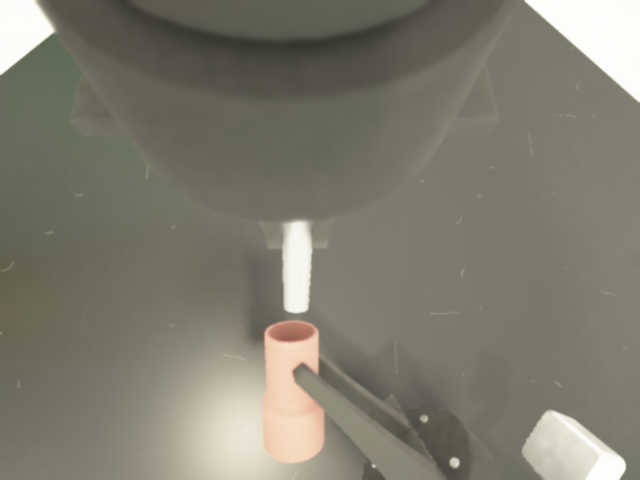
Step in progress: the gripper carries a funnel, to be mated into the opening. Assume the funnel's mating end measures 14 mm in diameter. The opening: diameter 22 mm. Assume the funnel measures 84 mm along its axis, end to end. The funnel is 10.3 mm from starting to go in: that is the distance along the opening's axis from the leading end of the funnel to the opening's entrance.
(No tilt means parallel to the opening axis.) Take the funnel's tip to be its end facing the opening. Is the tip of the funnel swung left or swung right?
It's swung left.

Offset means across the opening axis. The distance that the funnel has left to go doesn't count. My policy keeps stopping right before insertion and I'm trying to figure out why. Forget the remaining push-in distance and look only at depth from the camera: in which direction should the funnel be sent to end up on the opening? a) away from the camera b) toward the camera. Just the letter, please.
b

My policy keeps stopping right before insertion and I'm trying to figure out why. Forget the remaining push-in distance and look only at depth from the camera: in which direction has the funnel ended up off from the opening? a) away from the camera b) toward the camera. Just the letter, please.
a

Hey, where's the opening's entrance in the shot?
[291, 331]

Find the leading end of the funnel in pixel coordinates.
[296, 307]

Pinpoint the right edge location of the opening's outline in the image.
[314, 330]

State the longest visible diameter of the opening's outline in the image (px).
47 px

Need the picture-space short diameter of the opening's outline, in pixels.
20 px

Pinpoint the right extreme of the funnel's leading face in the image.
[307, 307]

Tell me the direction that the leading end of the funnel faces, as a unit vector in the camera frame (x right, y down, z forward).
[-0.03, 0.97, 0.23]

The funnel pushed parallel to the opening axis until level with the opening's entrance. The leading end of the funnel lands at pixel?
[296, 327]

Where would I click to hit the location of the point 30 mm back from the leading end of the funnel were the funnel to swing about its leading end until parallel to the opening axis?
[294, 246]

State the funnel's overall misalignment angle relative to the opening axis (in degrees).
2°
